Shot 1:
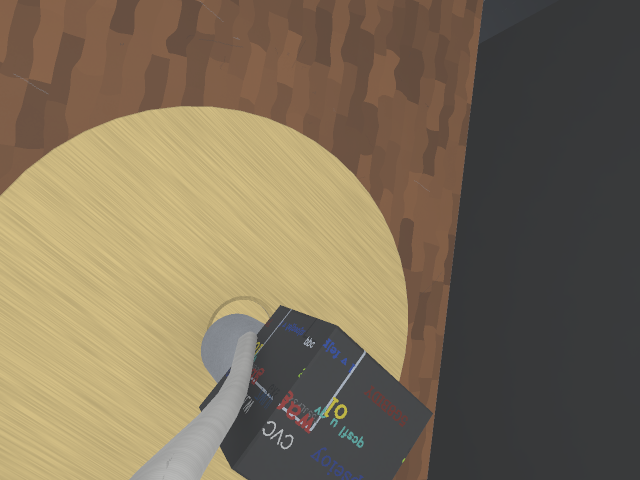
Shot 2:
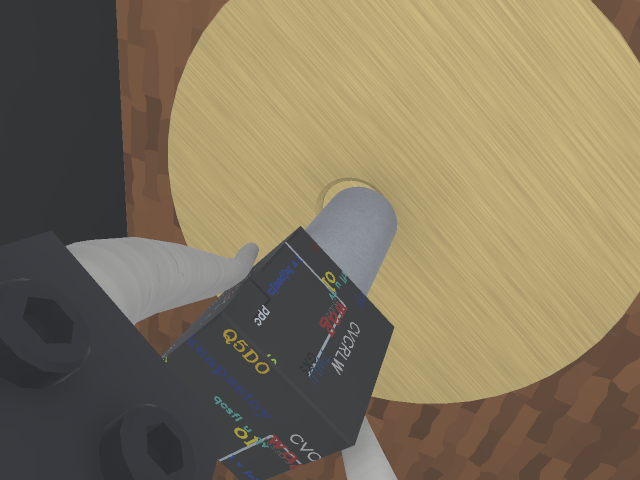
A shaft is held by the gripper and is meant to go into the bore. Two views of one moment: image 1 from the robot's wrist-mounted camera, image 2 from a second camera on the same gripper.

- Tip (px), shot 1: x=235, y=347
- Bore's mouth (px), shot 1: x=243, y=332
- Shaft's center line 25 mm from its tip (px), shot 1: x=252, y=361
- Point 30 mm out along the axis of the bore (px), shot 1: x=264, y=346
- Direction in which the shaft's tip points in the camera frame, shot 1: [-0.42, 0.01, 0.91]
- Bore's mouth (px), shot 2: x=352, y=215
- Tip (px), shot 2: x=360, y=221
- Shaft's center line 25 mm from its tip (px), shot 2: x=341, y=251
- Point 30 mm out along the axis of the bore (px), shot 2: x=328, y=248
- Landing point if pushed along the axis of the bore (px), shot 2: x=368, y=209
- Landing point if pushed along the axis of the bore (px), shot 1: x=228, y=341
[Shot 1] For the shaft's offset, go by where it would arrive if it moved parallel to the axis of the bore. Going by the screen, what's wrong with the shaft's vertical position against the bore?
It's low
